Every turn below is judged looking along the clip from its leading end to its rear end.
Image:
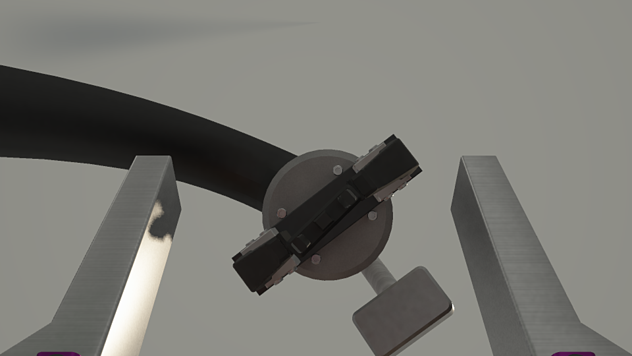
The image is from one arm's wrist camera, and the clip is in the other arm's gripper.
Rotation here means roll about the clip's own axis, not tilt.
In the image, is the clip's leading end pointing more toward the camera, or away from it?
toward

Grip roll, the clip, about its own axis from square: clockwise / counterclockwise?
counterclockwise

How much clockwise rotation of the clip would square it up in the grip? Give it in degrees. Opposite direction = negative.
+7
